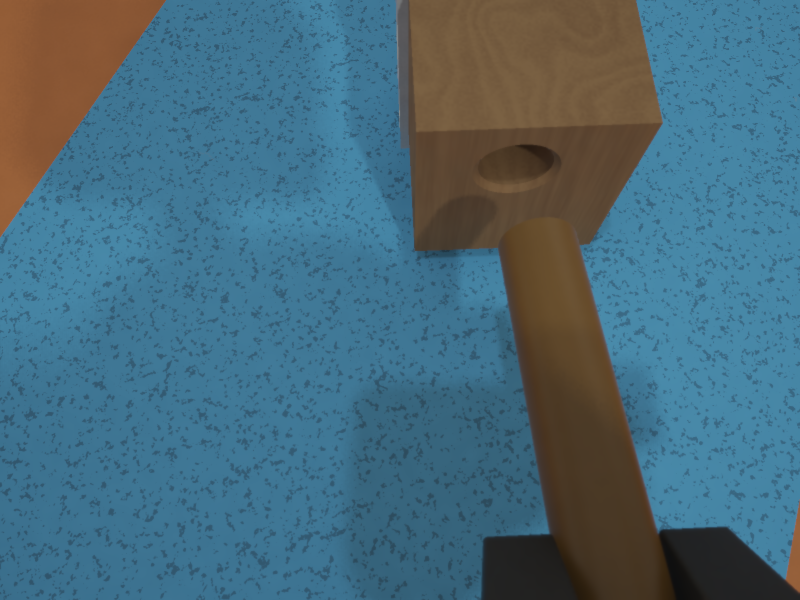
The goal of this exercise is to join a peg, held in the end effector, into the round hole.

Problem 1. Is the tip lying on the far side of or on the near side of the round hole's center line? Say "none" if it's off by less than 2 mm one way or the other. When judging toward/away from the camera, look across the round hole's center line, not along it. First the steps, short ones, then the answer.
Tip at (537, 243), round hole at (516, 170)
Gap along the axis ≈ 22.4 mm
Pushed straight in, it lands at (523, 133)
Its miss has a component of 34.8 px to the near side
Scale that way ≈ 2.85 px/mm
Offset = 34.8 / 2.85 = 12.2 mm
Answer: near side
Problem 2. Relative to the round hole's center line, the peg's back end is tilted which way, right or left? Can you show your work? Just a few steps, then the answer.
Tip at (537, 243)
50 mm back along its center line: (605, 547)
If it were straight, that would be at (576, 555)
The difference has a component of 27.8 px right
At about 7.56 px/mm, that's 27.8 / 7.56 = 3.7 mm
Its back end leans asin(3.7 / 50) = 4° that way, so its tip points left
Answer: right
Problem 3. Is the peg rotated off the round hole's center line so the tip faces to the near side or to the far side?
far side
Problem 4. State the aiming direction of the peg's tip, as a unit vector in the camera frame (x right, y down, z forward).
[-0.06, -0.83, 0.55]
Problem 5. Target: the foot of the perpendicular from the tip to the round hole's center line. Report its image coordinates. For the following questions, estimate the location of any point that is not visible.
(528, 271)
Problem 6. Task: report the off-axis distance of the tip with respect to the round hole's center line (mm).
12.4
